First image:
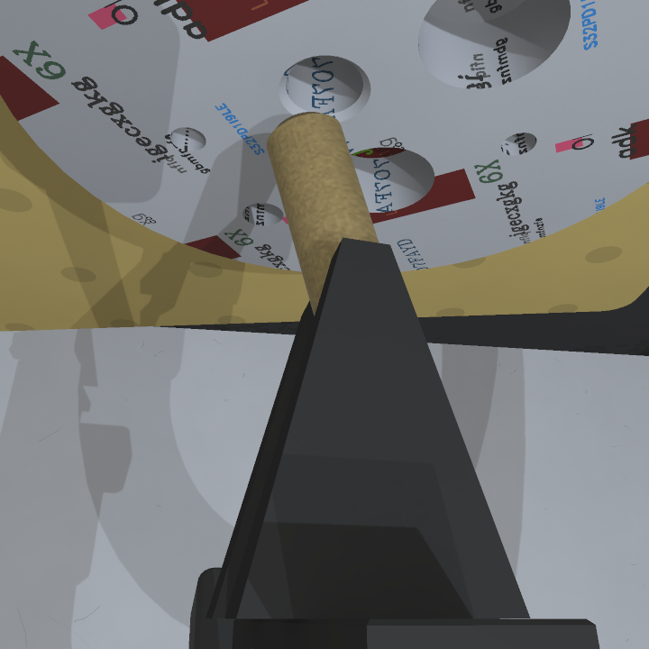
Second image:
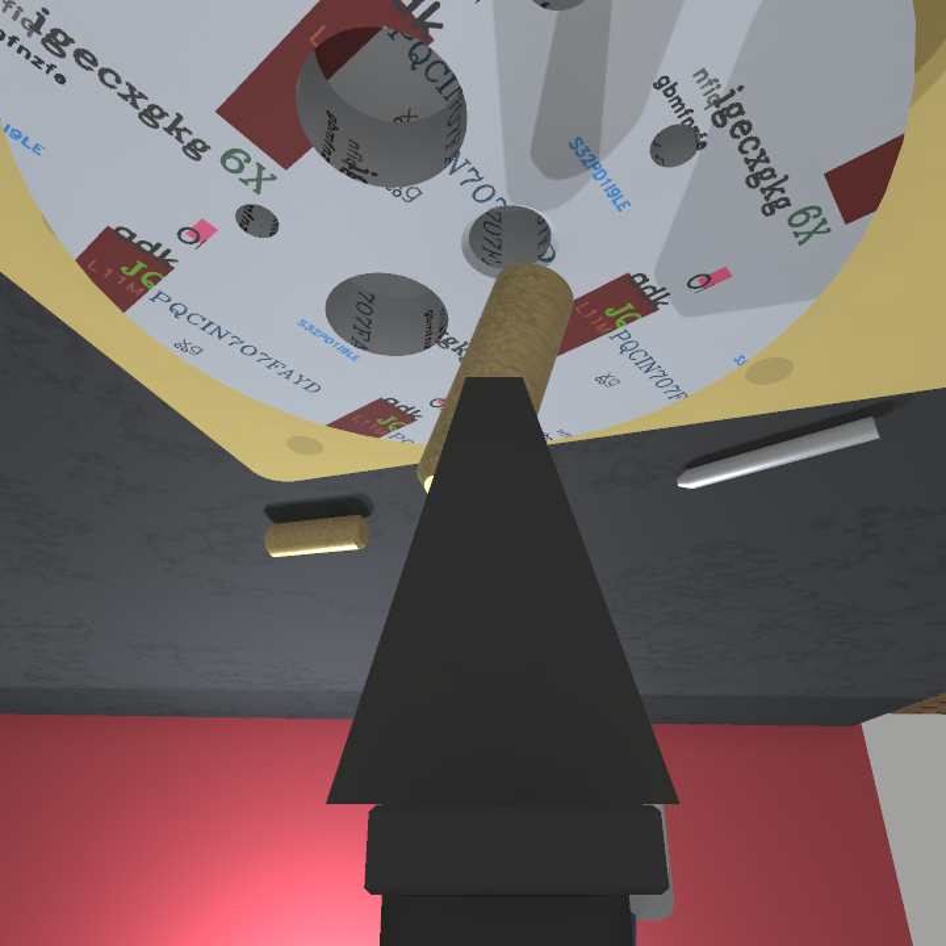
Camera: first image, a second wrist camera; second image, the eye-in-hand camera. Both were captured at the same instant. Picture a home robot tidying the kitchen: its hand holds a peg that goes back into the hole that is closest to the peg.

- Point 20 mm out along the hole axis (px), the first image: (325, 167)
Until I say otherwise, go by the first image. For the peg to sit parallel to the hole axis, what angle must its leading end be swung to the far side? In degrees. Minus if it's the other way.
6.7
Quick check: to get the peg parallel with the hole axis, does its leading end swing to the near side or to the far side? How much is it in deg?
6.7° to the far side
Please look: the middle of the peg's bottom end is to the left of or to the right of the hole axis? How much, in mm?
4.9 mm left
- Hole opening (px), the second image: (509, 244)
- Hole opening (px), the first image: (324, 92)
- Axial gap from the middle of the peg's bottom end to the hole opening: 11.7 mm
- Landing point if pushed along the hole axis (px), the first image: (301, 86)
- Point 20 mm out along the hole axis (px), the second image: (510, 320)
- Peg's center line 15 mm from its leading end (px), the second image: (515, 344)
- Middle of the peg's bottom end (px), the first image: (301, 130)
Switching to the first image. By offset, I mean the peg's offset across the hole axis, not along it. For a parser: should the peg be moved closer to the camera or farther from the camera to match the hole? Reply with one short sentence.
It should be moved farther from the camera.
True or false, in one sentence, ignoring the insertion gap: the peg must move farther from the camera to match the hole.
True, it must move farther from the camera.
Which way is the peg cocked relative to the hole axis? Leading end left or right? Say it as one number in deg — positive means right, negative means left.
-14.8
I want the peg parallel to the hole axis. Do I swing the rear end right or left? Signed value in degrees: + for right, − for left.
-14.8
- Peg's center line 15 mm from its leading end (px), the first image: (320, 193)
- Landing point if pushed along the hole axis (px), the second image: (534, 245)
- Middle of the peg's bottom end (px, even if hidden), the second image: (536, 289)
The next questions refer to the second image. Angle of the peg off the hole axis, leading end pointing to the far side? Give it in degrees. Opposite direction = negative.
4.0
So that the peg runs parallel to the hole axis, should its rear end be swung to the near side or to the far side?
Far side
